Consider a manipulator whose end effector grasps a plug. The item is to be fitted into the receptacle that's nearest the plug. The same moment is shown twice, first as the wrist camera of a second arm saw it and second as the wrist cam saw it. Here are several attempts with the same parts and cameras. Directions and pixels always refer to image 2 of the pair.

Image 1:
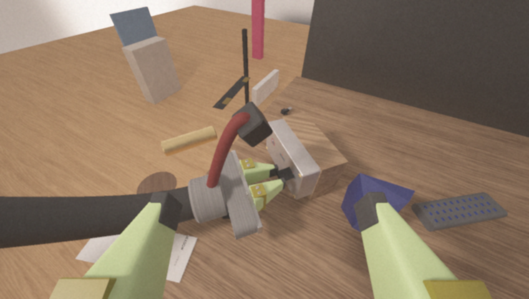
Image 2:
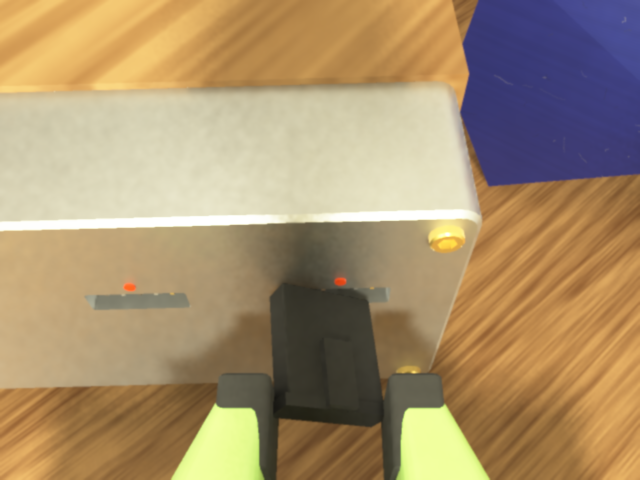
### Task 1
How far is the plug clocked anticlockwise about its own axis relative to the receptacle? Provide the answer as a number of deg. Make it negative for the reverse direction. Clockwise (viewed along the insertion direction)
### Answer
-30
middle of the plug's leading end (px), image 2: (320, 298)

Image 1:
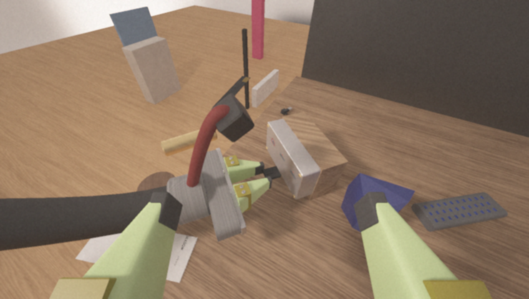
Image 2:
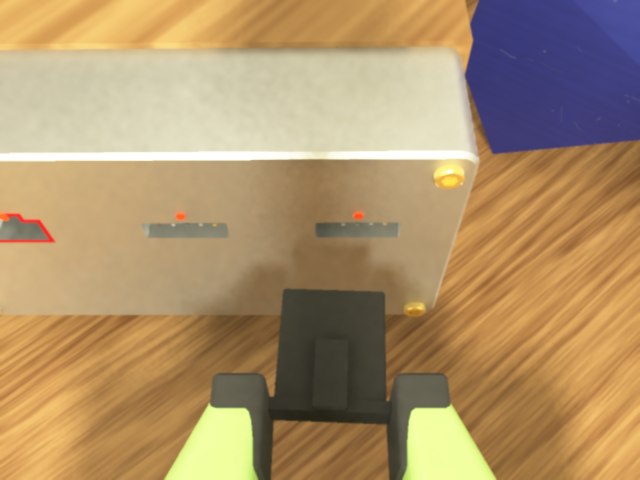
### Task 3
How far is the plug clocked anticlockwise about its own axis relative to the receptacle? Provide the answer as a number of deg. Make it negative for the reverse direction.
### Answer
0
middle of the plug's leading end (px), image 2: (333, 296)

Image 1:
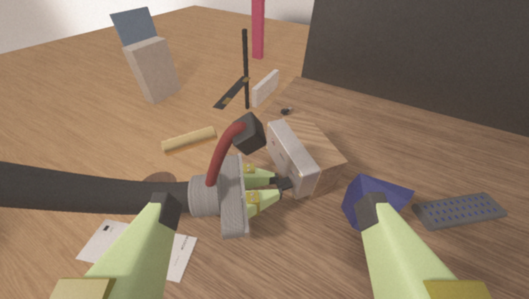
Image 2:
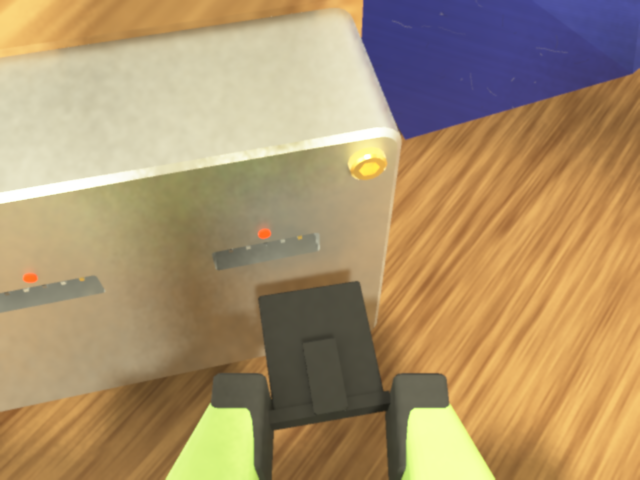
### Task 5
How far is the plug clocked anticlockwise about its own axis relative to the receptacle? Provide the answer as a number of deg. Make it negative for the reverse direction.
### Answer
0
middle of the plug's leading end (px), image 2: (309, 293)
